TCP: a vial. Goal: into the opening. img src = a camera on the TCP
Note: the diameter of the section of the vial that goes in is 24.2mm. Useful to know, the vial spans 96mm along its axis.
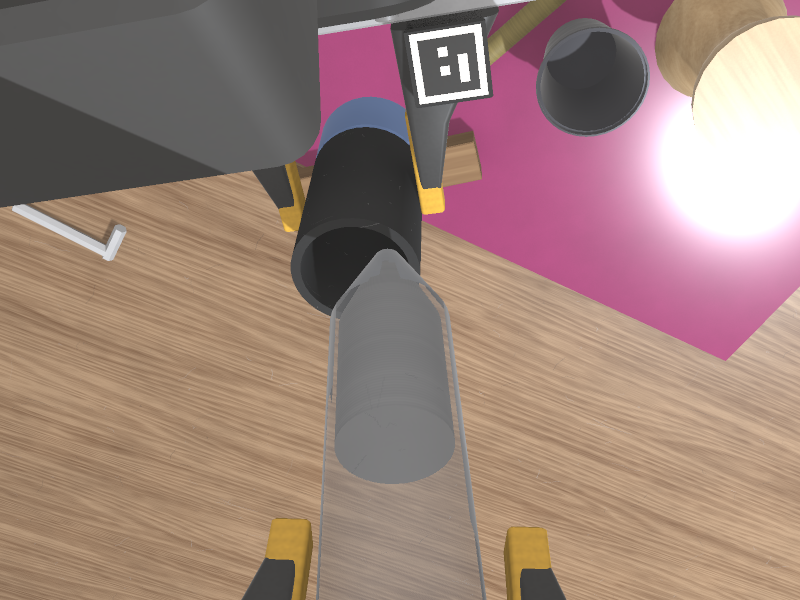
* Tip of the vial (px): [387, 259]
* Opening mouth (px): [355, 272]
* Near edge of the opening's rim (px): [359, 227]
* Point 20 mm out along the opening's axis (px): [347, 329]
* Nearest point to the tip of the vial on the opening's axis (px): [354, 283]
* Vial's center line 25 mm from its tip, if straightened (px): [381, 334]
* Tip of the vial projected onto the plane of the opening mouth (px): [388, 249]
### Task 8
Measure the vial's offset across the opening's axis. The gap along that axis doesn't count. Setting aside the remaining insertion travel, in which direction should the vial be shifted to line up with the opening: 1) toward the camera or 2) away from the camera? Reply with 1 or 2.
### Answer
2
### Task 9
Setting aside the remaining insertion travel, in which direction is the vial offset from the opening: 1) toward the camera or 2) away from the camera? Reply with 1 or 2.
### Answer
1
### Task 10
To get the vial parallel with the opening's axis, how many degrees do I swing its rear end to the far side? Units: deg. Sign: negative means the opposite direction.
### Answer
0
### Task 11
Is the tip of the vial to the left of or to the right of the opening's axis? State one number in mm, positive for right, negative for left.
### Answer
+7
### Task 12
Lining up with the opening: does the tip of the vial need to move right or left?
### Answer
Left
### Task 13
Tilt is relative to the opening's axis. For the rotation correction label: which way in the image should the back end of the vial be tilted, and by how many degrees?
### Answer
Left, 4°
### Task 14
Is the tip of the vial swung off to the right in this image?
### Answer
No.
